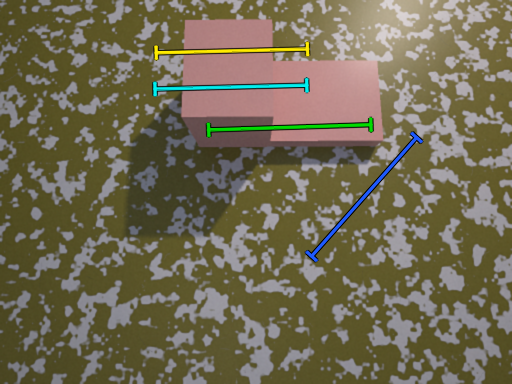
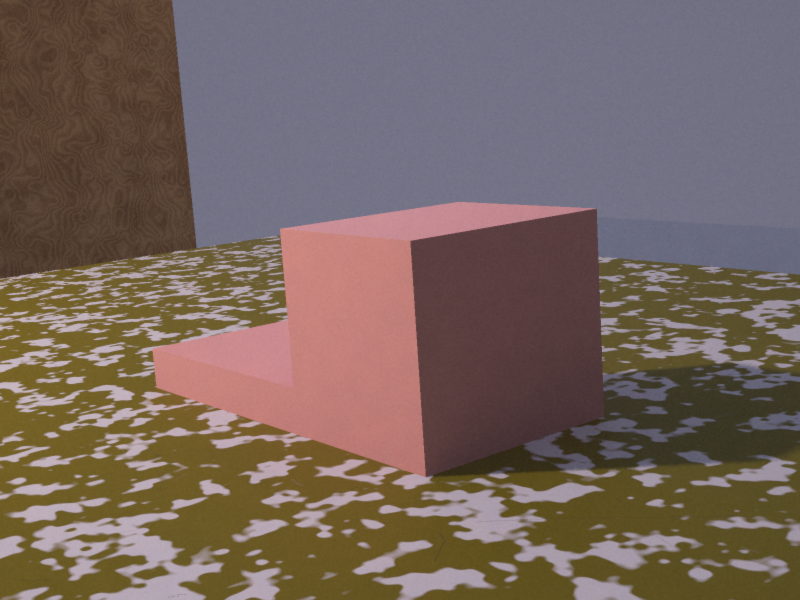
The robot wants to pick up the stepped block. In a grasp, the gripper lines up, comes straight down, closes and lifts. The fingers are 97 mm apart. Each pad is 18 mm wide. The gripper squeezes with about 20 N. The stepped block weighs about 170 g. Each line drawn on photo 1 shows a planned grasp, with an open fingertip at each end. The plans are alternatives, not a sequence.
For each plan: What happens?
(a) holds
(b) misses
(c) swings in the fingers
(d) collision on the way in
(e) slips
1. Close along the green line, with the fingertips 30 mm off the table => d
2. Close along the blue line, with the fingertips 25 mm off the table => b
